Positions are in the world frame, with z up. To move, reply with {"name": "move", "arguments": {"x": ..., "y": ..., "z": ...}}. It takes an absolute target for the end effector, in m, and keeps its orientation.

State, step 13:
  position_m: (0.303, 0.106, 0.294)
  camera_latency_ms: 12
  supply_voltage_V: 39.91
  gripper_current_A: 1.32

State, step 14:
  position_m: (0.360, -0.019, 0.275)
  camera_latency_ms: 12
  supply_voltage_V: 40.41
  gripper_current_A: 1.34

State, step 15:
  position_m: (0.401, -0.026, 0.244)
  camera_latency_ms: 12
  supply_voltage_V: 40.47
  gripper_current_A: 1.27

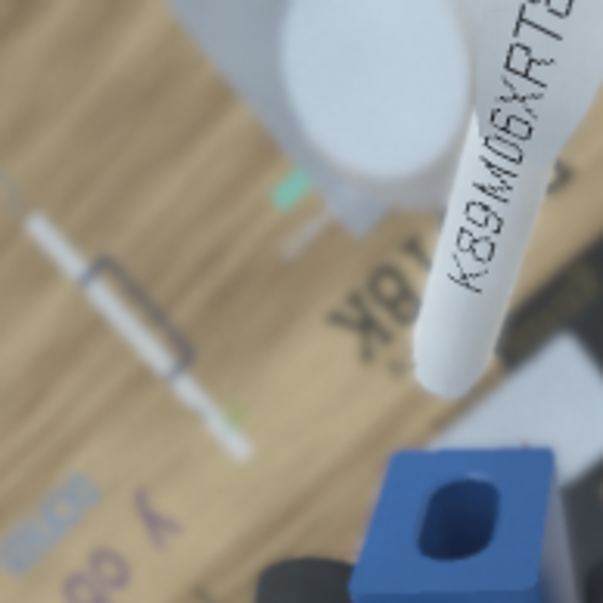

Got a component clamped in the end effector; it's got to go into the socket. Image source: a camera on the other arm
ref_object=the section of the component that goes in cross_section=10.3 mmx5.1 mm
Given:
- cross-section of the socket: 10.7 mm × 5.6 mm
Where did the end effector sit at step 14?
(0.360, -0.019, 0.275)
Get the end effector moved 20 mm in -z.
{"name": "move", "arguments": {"x": 0.401, "y": -0.026, "z": 0.224}}
